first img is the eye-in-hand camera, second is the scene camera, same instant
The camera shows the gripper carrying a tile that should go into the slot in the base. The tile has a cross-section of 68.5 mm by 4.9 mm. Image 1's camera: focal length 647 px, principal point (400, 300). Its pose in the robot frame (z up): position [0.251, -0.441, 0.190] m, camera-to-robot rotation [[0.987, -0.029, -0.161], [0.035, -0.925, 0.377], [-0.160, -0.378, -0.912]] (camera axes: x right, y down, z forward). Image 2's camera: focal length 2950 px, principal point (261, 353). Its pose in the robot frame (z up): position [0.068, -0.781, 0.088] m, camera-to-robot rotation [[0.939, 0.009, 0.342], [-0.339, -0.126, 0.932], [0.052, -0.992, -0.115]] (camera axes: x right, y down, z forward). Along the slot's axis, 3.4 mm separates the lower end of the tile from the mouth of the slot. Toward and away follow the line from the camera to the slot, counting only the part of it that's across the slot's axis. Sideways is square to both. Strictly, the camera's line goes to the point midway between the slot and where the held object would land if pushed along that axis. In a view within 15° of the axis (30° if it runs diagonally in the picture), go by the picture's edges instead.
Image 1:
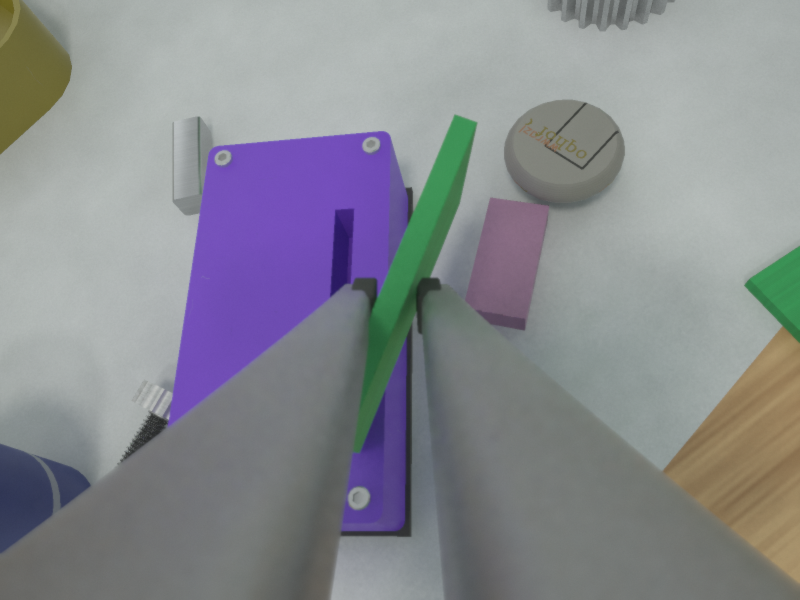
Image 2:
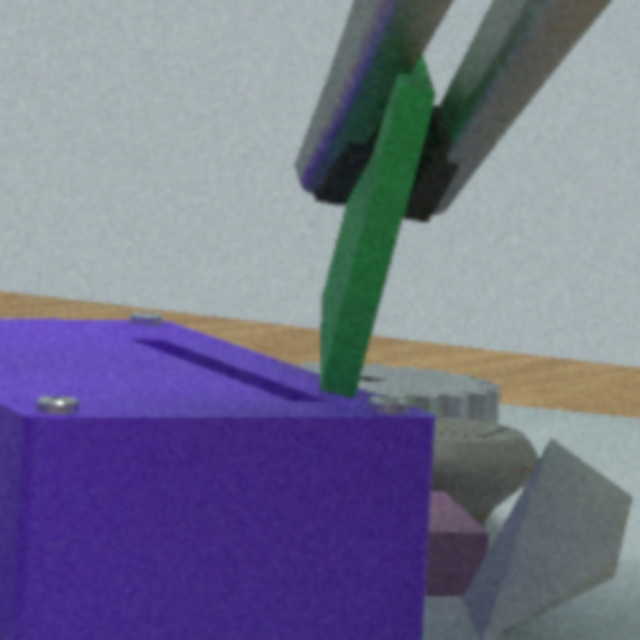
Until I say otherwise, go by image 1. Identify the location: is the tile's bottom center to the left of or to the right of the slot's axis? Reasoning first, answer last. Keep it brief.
Bottom at (402, 319), slot at (338, 324)
Gap along the axis ≈ 3.4 mm
Pushed straight in, it lands at (404, 323)
Its miss has a component of 57.6 px to the right
Scale that way ≈ 3.88 px/mm
Offset = 57.6 / 3.88 = 14.8 mm
Final answer: right

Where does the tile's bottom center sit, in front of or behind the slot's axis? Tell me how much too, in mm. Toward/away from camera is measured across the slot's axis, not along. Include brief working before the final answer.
Image 1: bottom at (402, 319), slot at (338, 324)
Image 2: bottom at (336, 346), slot at (221, 367)
Let g be the gap along the axis, d the offset away from image 1's camera, and s the offset to the right in image 1
s ≈ 14.8 mm
In image 1 it looks -8.3 mm out along the axis: 0.42 g + 0.9 d - 0.09 s = -8.3
In image 2 it looks 4.0 mm out along the axis: 0.99 g + 0.08 d + 0.09 s = 4.0
Solving: g = 3.5 mm, d = -9.4 mm
Final answer: in front, 9.4 mm

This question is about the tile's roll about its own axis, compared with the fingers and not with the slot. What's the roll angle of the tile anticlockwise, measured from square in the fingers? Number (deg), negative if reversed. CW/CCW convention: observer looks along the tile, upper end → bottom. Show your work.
Across its bottom, its midline runs from (393, 315) to (412, 322)
Square in the fingers, that would run from (393, 319) to (412, 319)
So it's rolled about 22° clockwise
Final answer: -22

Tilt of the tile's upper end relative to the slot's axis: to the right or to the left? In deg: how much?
right, 3°

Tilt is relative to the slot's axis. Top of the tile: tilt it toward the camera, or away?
Away

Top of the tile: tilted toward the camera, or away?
Toward

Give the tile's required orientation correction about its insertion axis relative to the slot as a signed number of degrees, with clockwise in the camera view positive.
-22°
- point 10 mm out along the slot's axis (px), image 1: (328, 310)
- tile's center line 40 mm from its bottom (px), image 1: (402, 275)
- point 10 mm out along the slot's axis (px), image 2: (224, 298)
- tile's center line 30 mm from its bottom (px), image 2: (388, 148)
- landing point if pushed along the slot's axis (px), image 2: (335, 368)

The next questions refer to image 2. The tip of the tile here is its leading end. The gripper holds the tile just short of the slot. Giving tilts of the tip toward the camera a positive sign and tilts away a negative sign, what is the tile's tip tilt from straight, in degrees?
-5°

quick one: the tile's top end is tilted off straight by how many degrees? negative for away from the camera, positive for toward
+5°

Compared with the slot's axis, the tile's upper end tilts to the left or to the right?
right

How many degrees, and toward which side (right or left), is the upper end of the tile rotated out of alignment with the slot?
11° to the right
